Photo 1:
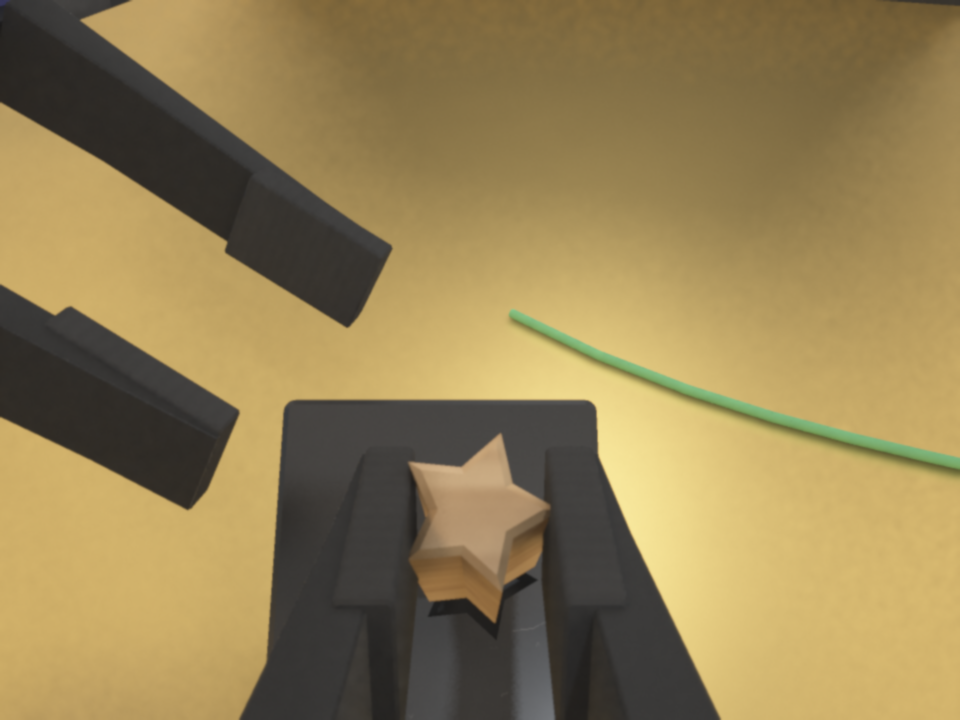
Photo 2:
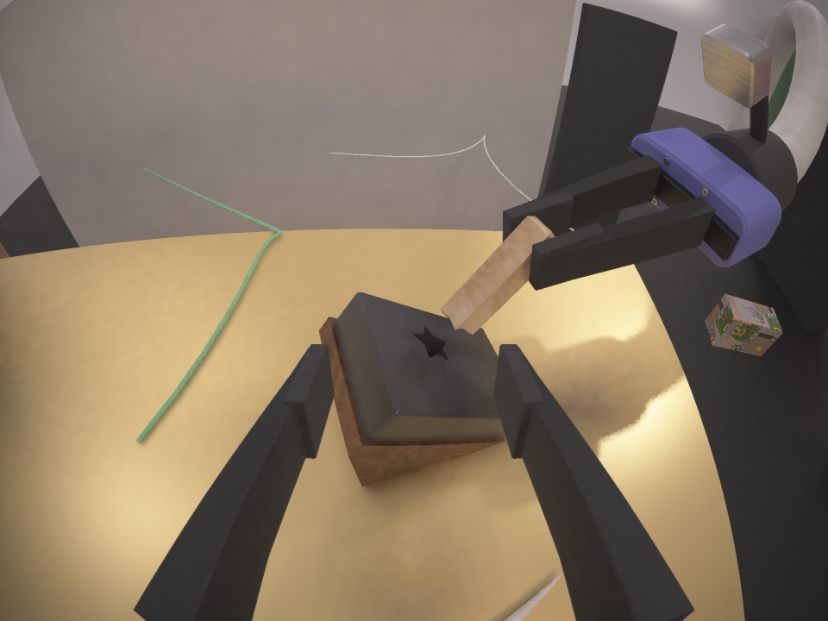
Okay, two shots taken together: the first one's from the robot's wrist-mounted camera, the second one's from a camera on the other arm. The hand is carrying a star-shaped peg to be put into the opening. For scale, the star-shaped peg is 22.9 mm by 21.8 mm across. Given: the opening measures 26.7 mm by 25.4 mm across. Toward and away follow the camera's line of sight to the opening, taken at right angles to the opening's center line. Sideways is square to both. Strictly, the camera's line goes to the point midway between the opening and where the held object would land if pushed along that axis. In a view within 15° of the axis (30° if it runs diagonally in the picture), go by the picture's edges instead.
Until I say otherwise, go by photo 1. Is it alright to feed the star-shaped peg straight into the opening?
Yes. It's lined up and straight, so slide it straight in.
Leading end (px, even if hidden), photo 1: (476, 567)
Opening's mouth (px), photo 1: (477, 580)
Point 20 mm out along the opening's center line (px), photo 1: (477, 569)
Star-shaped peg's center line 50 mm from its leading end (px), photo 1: (475, 529)
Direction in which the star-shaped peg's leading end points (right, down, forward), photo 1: [0.00, 0.32, 0.95]
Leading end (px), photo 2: (455, 320)
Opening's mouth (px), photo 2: (432, 343)
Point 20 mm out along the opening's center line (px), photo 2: (455, 321)
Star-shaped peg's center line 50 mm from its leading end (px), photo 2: (520, 254)
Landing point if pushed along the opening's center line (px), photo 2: (432, 343)
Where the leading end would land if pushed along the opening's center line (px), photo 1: (477, 577)
